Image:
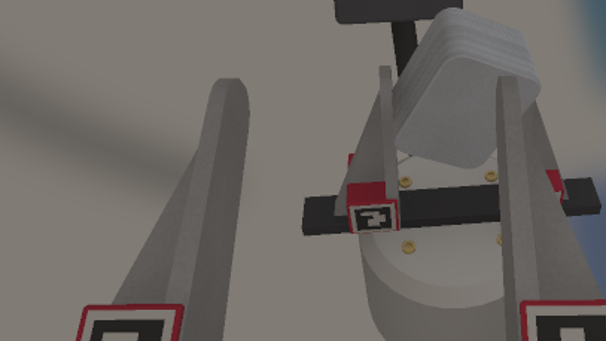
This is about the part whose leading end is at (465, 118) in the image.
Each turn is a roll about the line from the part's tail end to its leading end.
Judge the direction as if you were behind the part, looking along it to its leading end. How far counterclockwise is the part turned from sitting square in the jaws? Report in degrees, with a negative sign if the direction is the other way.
+27
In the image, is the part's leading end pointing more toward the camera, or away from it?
toward
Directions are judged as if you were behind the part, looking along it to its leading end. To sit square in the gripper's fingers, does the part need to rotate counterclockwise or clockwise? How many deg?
27° clockwise
